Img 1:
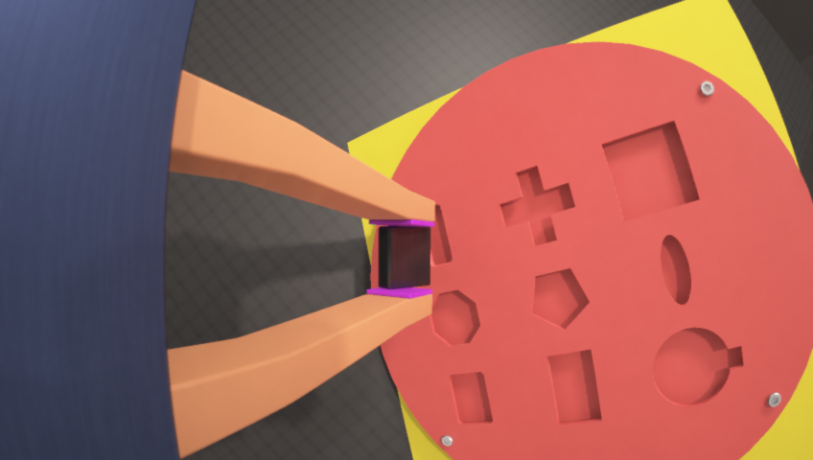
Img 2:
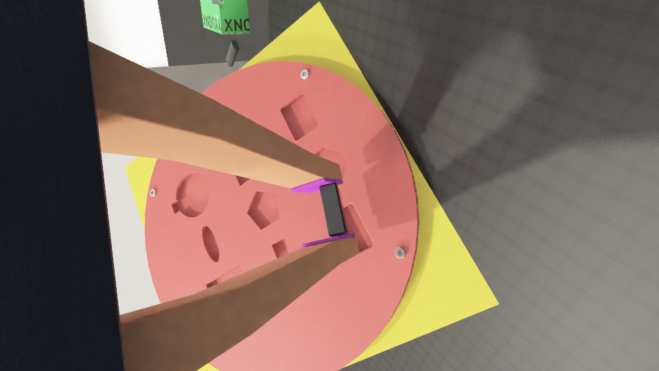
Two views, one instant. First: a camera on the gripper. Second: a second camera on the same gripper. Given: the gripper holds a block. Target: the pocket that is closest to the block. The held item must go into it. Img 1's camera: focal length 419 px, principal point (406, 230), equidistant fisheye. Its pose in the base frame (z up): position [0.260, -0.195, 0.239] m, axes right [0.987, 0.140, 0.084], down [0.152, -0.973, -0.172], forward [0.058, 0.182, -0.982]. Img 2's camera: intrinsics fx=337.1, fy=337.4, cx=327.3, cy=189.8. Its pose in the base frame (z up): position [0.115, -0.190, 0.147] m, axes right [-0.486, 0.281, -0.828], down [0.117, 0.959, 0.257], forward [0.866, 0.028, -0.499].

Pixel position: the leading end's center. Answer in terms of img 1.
(425, 255)

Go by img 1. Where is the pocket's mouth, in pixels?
(435, 235)

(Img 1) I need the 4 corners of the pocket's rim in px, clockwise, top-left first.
(420, 210), (438, 204), (451, 261), (432, 266)

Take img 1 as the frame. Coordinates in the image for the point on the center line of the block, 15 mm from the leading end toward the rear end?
(399, 257)

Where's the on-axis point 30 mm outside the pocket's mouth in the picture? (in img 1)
(401, 235)

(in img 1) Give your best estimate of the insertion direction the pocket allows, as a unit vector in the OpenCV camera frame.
[0.56, 0.01, 0.83]

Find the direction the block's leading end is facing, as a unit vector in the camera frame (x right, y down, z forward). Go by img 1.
[0.79, 0.00, 0.62]

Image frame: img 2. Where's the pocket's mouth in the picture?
(354, 227)

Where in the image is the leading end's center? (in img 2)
(336, 213)

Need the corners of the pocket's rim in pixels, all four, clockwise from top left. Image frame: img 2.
(336, 211), (351, 202), (373, 244), (357, 253)

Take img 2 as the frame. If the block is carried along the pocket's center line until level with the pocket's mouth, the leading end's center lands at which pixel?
(346, 214)

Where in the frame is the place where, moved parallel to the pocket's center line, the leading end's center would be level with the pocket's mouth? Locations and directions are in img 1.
(441, 254)

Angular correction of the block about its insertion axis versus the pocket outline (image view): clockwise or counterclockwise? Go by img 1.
counterclockwise

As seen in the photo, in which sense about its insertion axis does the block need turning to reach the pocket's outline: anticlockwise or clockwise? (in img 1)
anticlockwise

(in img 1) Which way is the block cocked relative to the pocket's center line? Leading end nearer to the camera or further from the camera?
Nearer

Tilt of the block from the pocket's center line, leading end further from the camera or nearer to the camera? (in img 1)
Nearer

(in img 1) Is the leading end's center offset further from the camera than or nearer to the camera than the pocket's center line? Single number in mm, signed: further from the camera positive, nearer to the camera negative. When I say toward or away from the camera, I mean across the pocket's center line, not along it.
-2.9

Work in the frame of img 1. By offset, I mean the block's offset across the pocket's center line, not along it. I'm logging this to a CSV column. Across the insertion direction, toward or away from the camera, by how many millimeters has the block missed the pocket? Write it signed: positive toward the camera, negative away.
2.9

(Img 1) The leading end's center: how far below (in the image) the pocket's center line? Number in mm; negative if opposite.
9.3

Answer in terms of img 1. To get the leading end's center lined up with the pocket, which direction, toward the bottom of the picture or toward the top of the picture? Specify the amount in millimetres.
9.3 mm up
